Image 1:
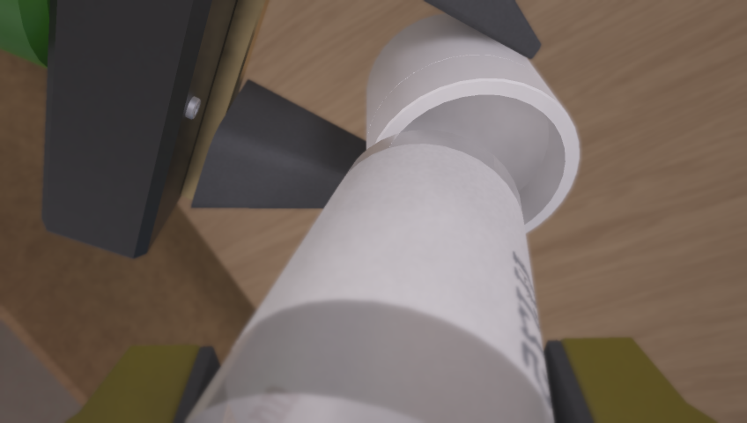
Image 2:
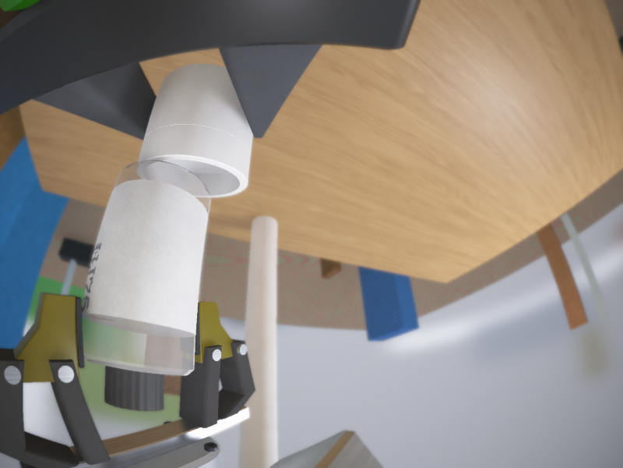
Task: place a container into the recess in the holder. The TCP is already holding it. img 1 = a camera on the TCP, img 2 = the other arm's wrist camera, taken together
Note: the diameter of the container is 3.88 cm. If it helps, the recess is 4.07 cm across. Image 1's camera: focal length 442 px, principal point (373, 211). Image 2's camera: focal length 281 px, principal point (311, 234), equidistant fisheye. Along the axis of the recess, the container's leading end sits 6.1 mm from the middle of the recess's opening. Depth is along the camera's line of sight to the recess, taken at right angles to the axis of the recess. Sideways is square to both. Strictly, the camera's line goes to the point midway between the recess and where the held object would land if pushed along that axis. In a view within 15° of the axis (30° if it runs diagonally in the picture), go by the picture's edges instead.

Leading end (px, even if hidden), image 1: (428, 212)
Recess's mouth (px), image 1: (471, 179)
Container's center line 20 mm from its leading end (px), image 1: (415, 265)
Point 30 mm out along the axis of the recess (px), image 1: (503, 282)
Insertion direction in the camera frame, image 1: [-0.01, -0.64, 0.77]
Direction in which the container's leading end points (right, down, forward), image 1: [0.21, -0.48, 0.85]
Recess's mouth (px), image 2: (191, 180)
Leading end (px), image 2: (164, 189)
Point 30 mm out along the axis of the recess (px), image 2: (183, 254)
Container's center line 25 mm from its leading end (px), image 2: (149, 248)
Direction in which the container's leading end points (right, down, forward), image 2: [-0.04, -0.89, 0.45]
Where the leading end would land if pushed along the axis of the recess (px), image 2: (166, 174)
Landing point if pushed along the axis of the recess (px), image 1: (425, 194)

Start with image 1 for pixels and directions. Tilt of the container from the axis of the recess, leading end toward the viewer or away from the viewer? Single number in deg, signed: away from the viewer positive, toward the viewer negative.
13.8

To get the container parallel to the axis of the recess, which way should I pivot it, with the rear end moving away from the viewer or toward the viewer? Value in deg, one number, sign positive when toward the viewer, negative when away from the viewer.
-13.8

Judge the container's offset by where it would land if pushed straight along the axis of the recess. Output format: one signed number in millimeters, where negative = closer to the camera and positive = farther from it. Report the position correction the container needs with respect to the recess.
-1.2

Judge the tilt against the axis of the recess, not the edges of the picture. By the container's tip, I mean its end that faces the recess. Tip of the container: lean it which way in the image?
Left
